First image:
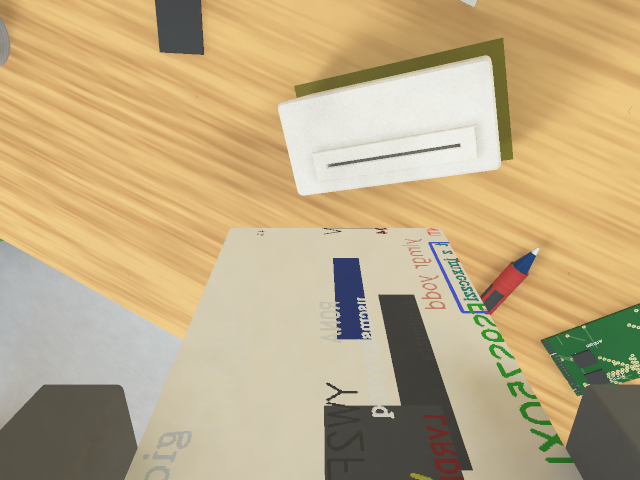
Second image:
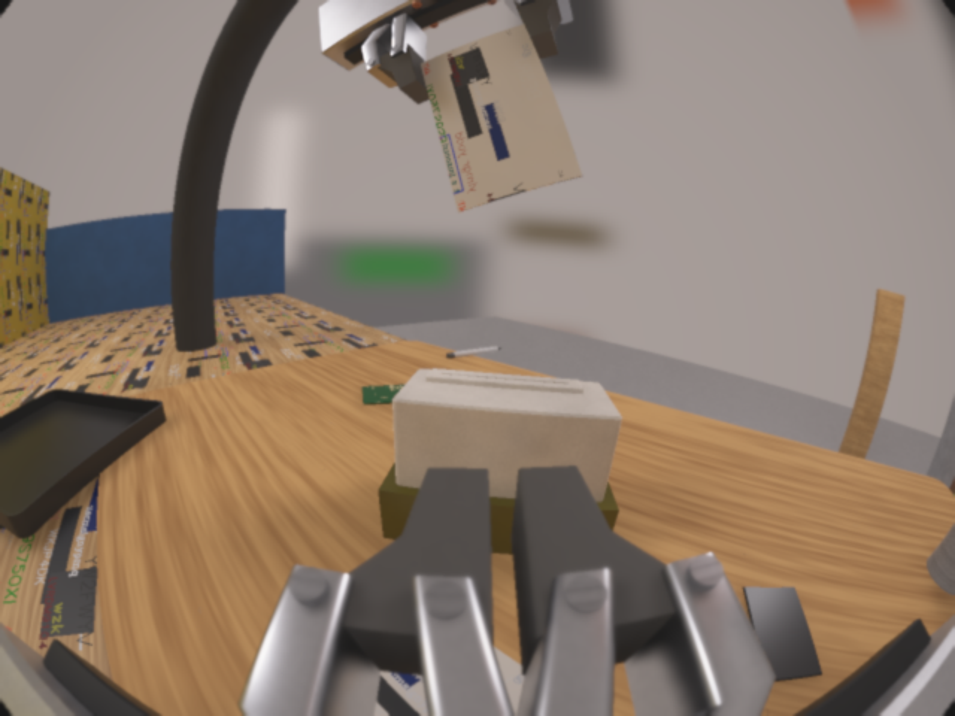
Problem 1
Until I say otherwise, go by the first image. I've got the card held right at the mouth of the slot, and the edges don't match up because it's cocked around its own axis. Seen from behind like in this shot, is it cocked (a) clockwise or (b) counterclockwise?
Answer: a

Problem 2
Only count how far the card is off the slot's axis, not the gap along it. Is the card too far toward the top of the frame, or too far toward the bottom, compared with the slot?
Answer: Too far toward the bottom

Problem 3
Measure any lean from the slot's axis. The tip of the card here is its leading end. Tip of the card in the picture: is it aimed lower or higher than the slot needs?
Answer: higher

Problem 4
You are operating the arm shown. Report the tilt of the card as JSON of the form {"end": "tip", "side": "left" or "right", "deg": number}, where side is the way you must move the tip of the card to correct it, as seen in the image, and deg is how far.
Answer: {"end": "tip", "side": "right", "deg": 18}

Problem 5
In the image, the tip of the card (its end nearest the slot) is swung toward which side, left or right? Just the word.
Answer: left

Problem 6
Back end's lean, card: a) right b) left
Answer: a
